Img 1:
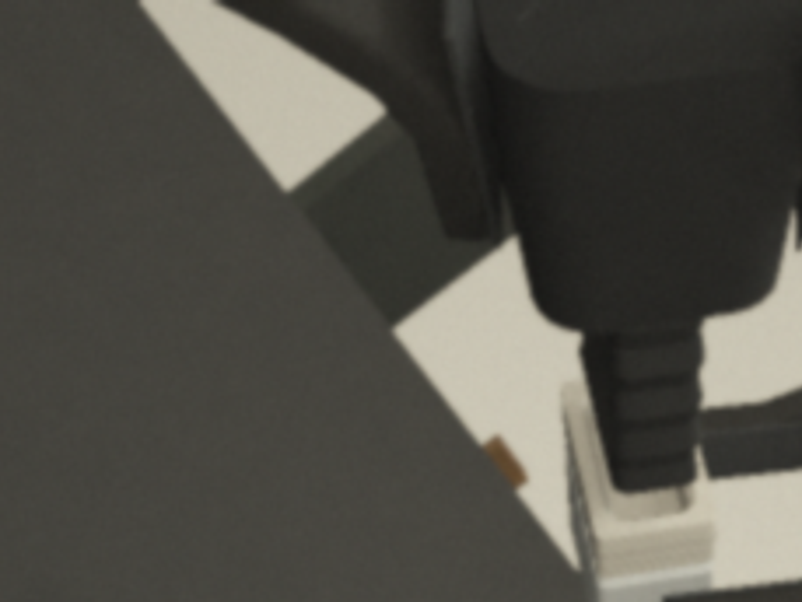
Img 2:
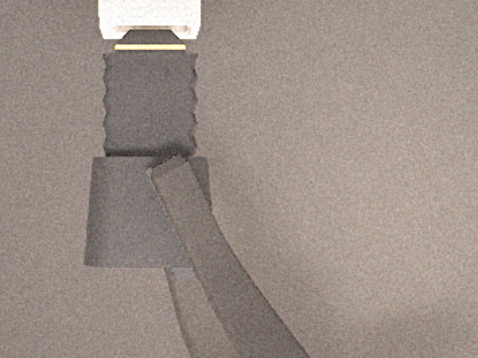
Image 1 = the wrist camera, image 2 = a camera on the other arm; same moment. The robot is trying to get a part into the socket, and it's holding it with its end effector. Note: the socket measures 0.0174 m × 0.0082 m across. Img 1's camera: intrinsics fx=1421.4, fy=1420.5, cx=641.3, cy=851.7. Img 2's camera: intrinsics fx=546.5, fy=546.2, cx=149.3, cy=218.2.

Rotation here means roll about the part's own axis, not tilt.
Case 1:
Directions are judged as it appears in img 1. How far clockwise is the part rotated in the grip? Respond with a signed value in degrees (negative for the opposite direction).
-12
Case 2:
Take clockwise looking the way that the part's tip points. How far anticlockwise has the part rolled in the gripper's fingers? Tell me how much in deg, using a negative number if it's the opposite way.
12
